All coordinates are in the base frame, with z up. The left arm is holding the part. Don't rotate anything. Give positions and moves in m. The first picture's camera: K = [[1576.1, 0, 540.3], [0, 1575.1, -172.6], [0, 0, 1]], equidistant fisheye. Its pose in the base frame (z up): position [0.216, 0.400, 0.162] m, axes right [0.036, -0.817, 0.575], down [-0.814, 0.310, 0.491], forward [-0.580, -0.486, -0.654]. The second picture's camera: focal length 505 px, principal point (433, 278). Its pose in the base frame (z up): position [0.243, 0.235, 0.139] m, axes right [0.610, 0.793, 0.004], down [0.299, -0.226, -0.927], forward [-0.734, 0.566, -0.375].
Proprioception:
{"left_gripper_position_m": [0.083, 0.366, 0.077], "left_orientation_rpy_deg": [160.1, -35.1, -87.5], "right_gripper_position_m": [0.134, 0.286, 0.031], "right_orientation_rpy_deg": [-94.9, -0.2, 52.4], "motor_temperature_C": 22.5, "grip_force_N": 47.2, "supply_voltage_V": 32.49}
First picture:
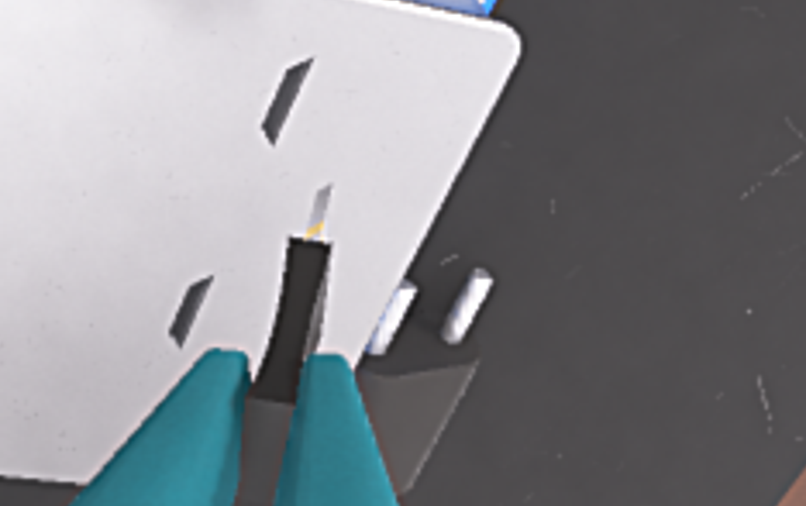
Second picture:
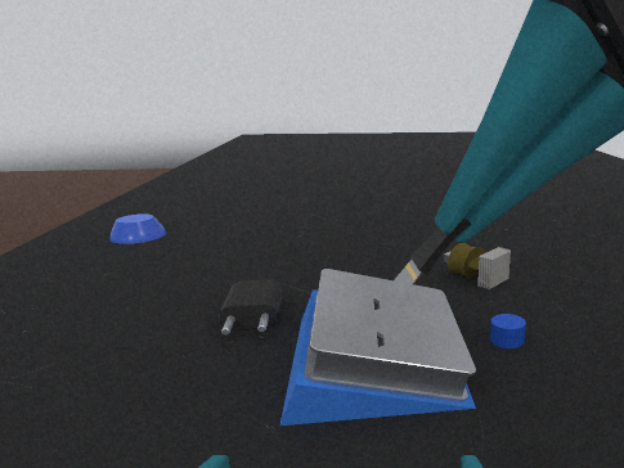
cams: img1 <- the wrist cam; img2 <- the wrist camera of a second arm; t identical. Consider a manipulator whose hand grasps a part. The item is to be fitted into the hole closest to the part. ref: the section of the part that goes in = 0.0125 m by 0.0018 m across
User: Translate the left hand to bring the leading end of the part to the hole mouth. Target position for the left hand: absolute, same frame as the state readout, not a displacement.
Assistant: [0.079, 0.358, 0.053]
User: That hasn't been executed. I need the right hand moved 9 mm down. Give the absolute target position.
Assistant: [0.134, 0.286, 0.022]
